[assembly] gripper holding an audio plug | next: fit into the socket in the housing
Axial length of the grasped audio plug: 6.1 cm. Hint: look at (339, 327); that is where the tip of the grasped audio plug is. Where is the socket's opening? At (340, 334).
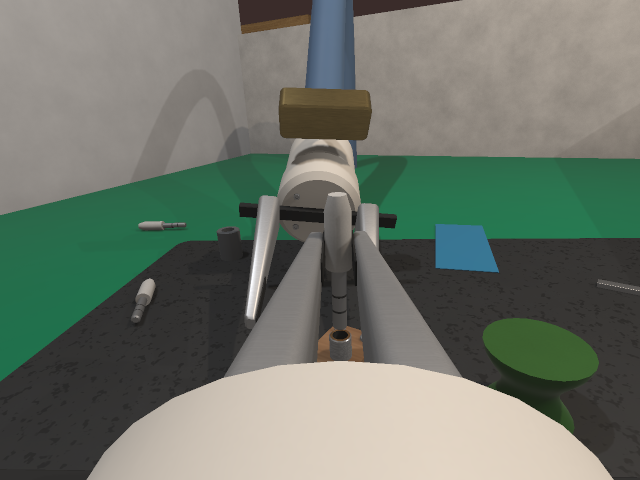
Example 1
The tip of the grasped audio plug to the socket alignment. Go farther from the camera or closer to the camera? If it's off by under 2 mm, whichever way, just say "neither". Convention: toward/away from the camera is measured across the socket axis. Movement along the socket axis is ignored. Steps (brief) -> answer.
Tip at (339, 327), socket at (340, 334)
Gap along the axis ≈ 4.0 mm
Pushed straight in, it lands at (340, 334)
Its miss has a component of 0.3 px farther from the camera
Scale that way ≈ 1.3 px/mm
Offset = 0.3 / 1.3 = 0.2 mm
So: neither
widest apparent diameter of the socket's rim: 15 px
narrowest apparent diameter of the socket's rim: 9 px
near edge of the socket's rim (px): (340, 339)
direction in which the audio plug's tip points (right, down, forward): [0.04, 0.93, 0.36]
